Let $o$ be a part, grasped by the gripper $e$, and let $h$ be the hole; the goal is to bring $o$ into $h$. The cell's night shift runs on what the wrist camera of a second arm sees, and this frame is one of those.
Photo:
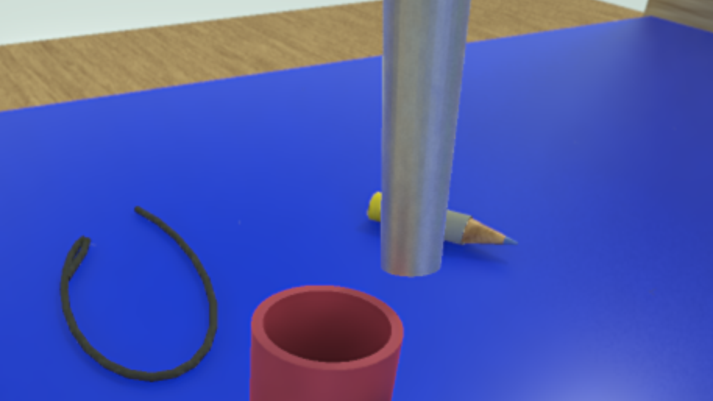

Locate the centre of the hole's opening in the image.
(326, 324)
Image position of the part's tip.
(410, 265)
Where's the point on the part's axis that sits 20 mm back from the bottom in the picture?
(417, 151)
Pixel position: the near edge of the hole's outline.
(318, 361)
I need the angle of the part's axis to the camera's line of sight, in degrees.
69
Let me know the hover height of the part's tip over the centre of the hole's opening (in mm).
1
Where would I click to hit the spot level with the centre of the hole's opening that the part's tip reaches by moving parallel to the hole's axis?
(409, 270)
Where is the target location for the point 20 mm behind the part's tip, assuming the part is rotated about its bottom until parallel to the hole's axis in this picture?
(429, 156)
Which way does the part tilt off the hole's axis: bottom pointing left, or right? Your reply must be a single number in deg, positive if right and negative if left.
6
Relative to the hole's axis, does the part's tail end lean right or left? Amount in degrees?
6 deg left
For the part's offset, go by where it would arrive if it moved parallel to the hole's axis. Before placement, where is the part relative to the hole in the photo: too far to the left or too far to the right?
It's too far to the right.
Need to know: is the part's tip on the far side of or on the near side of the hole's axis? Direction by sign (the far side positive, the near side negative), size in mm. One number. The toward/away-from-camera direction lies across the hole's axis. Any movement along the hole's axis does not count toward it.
21
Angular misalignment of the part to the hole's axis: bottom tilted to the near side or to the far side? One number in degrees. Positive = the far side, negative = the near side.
-7
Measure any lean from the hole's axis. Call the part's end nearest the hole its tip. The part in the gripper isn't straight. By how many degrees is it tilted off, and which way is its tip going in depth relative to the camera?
7°, tip toward the camera
